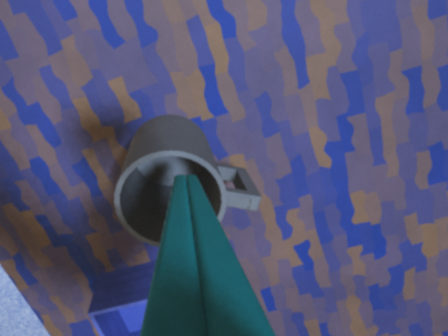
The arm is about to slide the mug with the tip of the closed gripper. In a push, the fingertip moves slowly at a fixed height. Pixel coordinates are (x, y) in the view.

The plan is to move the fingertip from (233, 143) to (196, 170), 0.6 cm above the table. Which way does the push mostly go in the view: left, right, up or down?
left

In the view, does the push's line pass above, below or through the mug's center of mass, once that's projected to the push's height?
Below it

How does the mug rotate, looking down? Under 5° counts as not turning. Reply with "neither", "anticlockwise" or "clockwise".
clockwise
